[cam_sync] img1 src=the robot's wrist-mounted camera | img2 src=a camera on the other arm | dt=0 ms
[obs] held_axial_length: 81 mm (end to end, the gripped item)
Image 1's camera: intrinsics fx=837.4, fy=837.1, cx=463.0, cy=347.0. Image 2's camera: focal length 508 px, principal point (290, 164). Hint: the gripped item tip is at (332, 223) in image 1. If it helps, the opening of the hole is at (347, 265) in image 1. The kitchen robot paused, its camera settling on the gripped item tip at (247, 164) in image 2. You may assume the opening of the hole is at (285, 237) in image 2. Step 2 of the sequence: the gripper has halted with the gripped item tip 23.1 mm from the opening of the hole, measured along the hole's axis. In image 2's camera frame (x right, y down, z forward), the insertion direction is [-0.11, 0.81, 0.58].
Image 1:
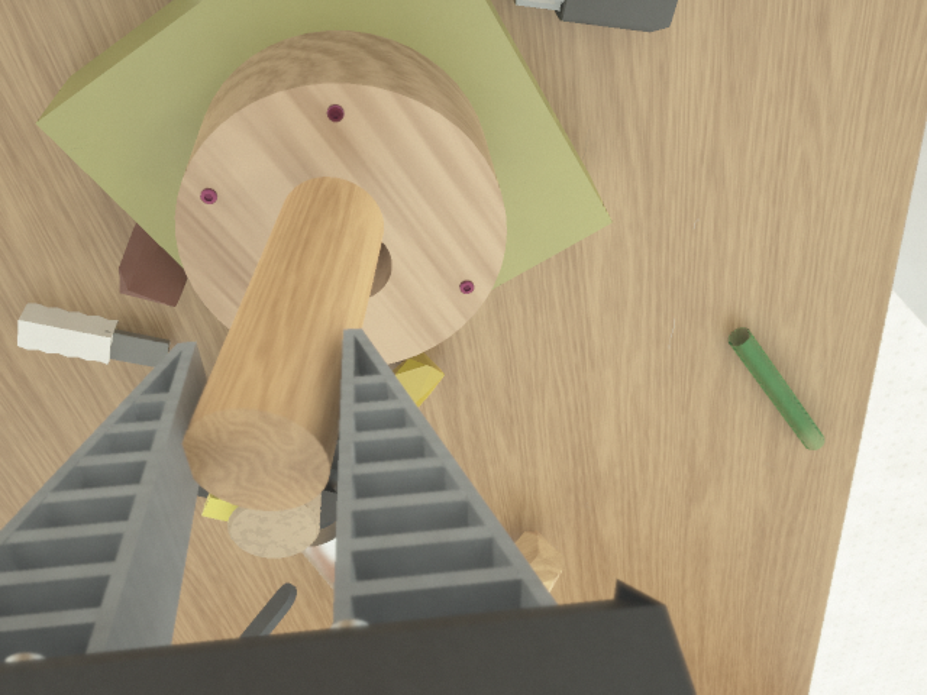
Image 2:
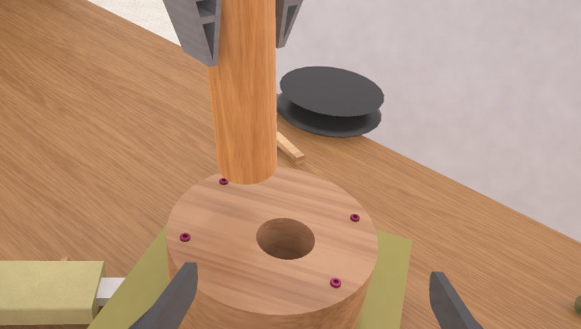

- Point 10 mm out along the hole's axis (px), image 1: (347, 285)
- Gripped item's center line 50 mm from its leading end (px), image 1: (291, 350)
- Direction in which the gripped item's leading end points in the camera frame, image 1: [0.04, -0.63, 0.78]
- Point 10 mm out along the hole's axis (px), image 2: (288, 220)
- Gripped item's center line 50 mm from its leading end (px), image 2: (241, 62)
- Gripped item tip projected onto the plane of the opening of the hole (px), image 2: (244, 204)
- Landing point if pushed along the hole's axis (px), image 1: (334, 180)

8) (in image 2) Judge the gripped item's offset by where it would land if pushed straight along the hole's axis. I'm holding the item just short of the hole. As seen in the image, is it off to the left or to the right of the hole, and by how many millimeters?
To the left, 19.7 mm

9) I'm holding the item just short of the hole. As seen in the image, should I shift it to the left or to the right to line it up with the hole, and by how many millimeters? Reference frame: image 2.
To the right, 19.7 mm

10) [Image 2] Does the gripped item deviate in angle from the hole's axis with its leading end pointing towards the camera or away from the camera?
Away

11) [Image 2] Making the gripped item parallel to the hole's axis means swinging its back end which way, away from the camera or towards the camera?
Away

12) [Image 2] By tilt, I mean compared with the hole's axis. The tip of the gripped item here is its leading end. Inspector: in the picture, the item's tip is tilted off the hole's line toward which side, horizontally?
Right

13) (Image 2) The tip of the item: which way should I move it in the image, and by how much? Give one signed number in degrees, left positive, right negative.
5.5°

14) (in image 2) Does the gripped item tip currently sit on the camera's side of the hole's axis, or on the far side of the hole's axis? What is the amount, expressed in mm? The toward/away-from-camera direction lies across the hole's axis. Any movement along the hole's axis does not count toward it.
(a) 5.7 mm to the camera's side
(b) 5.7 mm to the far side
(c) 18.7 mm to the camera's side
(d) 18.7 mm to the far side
d

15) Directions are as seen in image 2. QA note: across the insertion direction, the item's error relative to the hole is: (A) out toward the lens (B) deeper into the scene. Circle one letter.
B

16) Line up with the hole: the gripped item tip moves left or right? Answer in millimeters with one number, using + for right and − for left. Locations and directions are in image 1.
4.2

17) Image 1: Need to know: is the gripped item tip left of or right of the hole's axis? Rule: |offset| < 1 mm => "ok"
Left

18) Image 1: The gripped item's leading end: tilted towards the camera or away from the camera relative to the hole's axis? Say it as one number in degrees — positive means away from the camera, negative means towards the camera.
-1.5
